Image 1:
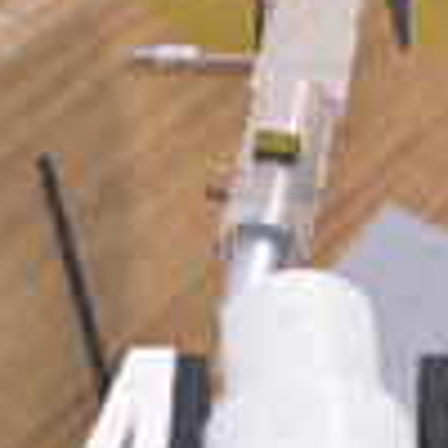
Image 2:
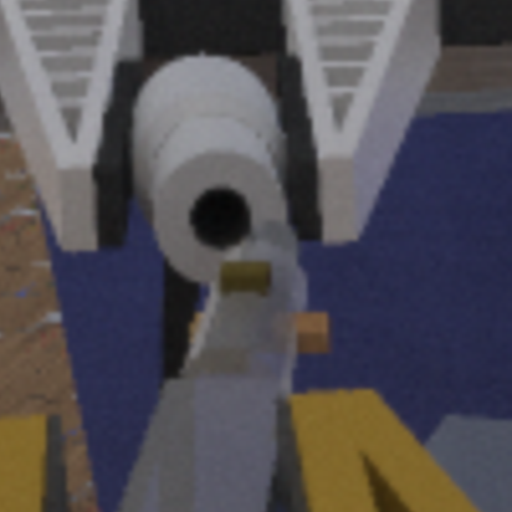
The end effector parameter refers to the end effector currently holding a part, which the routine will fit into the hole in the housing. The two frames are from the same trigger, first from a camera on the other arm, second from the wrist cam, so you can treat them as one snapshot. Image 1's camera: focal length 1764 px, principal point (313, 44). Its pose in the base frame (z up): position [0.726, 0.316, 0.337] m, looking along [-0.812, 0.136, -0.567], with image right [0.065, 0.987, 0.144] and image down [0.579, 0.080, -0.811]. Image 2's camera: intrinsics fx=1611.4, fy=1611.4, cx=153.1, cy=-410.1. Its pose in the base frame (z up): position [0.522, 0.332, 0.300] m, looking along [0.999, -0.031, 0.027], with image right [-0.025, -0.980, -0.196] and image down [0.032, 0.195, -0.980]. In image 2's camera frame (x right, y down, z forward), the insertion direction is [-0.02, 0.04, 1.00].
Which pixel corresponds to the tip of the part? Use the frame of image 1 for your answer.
(241, 337)
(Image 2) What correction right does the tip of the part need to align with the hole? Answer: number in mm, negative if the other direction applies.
-3.3
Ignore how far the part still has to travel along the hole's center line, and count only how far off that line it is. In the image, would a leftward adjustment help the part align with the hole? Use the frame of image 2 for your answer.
Yes
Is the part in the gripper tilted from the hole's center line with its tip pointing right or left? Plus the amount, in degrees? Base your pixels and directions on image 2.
Right, 11.0 deg
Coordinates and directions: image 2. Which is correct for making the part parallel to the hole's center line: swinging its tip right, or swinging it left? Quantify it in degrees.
Left, 11.0 deg
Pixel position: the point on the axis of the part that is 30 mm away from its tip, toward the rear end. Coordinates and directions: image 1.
(303, 67)
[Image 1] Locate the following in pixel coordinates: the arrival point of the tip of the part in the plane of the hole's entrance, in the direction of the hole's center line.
(242, 349)
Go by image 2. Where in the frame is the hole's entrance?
(220, 218)
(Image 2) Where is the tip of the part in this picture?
(272, 246)
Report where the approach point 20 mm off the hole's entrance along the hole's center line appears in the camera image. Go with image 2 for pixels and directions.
(241, 330)
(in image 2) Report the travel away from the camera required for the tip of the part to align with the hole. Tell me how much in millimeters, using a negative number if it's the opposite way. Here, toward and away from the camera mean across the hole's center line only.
-2.5
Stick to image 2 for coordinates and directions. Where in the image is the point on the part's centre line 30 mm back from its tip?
(218, 444)
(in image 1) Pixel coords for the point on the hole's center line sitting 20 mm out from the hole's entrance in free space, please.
(282, 134)
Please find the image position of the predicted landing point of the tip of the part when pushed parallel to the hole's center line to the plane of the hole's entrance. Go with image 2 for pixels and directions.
(271, 241)
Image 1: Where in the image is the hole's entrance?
(297, 326)
